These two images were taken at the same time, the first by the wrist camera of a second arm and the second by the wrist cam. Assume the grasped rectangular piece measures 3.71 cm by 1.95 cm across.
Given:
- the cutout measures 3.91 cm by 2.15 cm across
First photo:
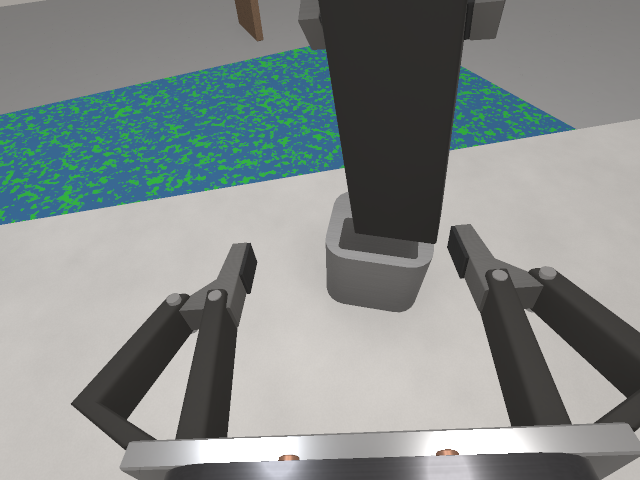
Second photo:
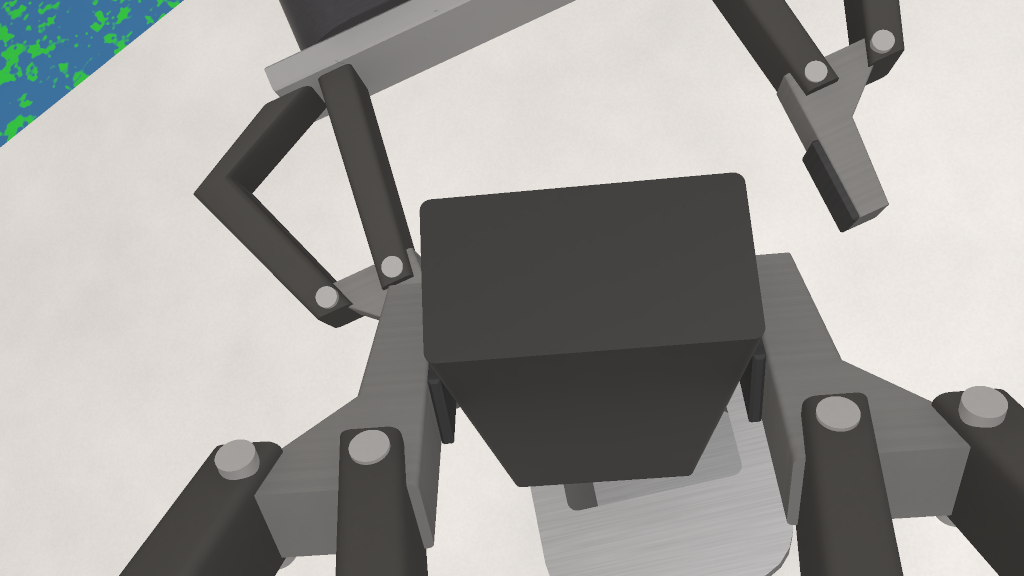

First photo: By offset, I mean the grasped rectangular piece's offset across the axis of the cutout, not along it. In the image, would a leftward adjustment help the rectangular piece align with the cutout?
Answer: Yes
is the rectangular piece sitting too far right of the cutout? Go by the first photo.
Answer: yes
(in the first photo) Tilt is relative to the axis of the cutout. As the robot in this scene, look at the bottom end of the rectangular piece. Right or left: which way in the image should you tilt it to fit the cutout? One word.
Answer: left
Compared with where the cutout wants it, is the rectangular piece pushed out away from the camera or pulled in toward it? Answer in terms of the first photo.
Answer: Pulled in
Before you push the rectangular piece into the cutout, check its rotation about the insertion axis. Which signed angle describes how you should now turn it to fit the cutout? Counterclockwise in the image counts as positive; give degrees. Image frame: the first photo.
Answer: +8°
